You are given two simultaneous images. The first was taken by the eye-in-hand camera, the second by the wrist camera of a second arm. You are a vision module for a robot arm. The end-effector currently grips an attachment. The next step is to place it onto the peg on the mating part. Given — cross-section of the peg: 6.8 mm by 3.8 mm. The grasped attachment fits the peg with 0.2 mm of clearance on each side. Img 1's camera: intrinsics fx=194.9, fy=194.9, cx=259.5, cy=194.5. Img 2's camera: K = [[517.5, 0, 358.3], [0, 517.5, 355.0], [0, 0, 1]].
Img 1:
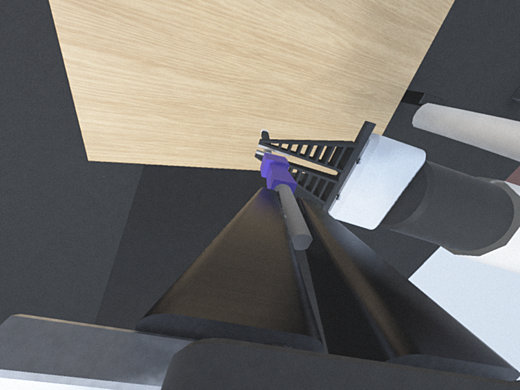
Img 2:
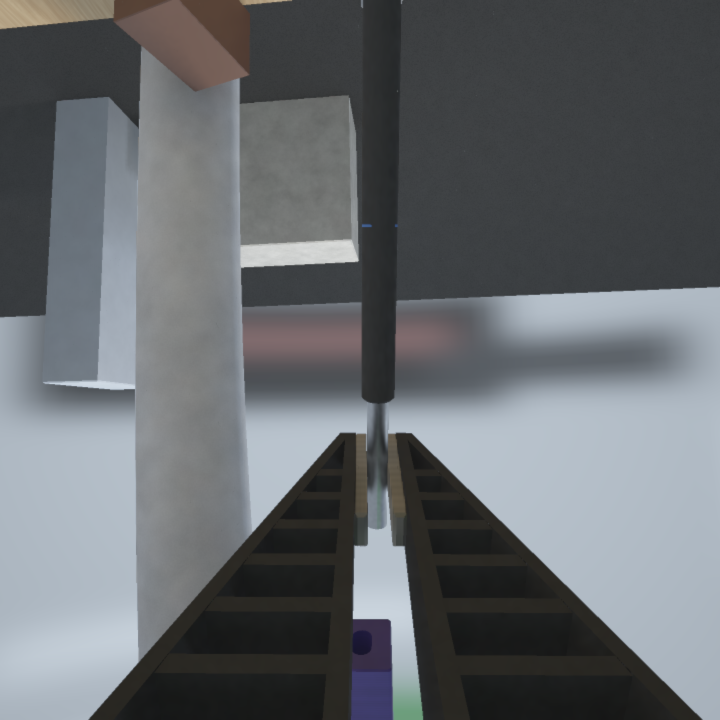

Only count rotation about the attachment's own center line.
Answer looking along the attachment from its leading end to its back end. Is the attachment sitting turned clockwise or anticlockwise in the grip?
Clockwise
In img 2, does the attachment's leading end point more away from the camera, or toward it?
Toward
